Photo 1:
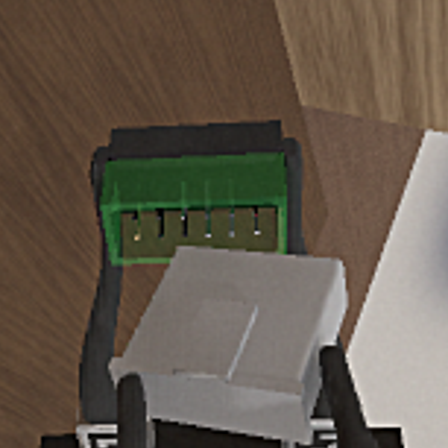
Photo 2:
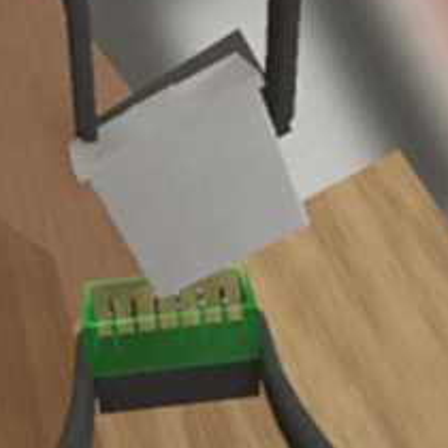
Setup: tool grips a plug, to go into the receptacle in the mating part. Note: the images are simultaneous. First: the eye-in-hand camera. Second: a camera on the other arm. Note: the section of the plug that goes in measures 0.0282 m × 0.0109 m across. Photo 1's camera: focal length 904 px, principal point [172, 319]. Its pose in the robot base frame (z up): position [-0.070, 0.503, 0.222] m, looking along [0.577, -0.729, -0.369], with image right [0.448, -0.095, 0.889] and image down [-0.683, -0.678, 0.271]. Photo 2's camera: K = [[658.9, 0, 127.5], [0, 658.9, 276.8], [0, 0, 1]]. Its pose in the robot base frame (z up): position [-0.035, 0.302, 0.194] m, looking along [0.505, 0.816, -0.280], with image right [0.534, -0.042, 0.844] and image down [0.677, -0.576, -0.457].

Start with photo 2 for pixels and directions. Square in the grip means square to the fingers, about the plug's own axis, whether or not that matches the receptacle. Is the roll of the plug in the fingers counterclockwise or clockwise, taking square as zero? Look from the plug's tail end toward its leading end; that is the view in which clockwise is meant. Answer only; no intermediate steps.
counterclockwise

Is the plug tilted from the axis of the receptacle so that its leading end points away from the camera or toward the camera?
away

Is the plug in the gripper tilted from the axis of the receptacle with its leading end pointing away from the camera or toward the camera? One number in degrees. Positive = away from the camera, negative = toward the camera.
2.6

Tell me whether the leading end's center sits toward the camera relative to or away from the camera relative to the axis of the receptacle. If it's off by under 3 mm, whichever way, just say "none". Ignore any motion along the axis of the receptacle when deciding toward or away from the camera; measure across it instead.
none

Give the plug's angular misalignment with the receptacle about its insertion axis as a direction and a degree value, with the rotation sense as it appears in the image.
anticlockwise 8.0 deg

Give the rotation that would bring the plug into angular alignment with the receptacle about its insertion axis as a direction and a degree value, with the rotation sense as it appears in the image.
clockwise 8.0 deg
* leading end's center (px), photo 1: [261, 275]
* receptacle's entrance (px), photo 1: [195, 232]
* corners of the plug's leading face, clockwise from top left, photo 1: [177, 243], [342, 258], [348, 307], [190, 290]
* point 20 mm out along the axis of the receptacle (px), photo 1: [193, 316]
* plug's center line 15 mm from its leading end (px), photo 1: [234, 341]
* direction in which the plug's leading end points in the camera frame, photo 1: [0.35, -0.72, 0.60]
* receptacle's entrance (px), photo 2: [165, 294]
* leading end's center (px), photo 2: [224, 248]
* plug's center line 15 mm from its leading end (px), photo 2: [190, 178]
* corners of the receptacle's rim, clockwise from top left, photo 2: [89, 286], [238, 267], [248, 303], [88, 322]
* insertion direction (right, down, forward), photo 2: [0.13, 0.81, 0.57]
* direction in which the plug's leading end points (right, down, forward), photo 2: [0.44, 0.71, 0.54]
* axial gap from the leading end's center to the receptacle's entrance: 9.5 mm
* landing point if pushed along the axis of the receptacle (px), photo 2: [227, 292]
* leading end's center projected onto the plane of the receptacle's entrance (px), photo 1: [260, 236]

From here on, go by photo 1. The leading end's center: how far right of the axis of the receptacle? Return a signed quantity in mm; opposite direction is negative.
11.1

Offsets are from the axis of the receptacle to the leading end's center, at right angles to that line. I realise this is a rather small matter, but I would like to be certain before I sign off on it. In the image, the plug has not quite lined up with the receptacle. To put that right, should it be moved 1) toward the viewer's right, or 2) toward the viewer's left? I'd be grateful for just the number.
2
